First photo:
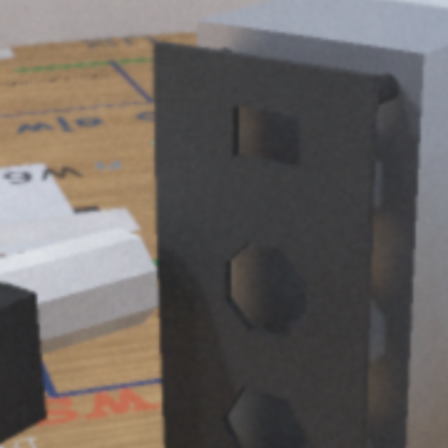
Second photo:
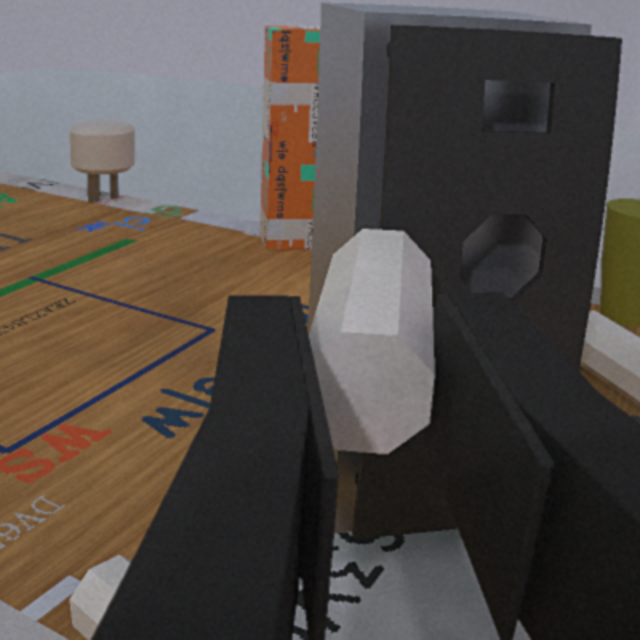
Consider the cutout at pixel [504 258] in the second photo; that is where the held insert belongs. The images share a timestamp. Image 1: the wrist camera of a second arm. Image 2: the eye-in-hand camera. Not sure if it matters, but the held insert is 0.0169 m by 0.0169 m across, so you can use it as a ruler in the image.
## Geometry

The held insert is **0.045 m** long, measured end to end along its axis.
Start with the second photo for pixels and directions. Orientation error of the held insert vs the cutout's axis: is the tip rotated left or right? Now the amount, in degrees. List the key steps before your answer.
Tip at (380,276)
30 mm back along its center line: (371,347)
If it were straight, that would be at (434,349)
The difference has a component of 60.5 px left
At about 6.74 px/mm, that's 60.5 / 6.74 = 9.0 mm
Its rear end leans asin(9.0 / 30) = 17° that way, so its tip points right
Answer: 17° right
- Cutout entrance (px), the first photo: (264,291)
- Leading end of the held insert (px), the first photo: (131,275)
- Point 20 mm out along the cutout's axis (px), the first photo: (198,329)
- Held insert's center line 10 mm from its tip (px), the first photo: (85,288)
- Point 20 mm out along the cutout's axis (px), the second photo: (549,298)
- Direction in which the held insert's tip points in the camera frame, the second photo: [0.21, -0.26, 0.94]
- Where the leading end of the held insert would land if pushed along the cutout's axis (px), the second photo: (372,265)
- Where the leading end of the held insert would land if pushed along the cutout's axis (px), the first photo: (151,265)
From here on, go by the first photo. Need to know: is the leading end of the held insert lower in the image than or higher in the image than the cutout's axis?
Higher
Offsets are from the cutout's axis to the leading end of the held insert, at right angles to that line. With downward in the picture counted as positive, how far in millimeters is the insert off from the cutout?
-13.9 mm
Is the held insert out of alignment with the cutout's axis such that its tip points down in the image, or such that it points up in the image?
Down
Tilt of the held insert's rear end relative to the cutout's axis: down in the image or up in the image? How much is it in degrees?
10° up
